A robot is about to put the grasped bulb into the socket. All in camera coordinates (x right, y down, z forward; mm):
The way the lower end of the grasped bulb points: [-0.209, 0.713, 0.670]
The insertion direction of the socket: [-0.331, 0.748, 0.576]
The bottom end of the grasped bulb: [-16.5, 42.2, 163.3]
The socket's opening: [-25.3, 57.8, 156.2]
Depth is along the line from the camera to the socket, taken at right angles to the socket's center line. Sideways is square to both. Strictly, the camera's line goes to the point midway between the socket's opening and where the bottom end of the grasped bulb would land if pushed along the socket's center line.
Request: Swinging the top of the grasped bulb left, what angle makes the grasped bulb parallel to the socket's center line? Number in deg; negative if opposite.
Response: -6
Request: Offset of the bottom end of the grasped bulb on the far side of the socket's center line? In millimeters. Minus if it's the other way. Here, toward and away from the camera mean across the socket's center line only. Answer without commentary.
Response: +16.1
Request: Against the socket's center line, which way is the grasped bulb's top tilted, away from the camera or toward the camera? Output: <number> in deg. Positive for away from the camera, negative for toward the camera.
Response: -7
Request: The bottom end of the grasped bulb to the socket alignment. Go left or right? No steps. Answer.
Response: Left
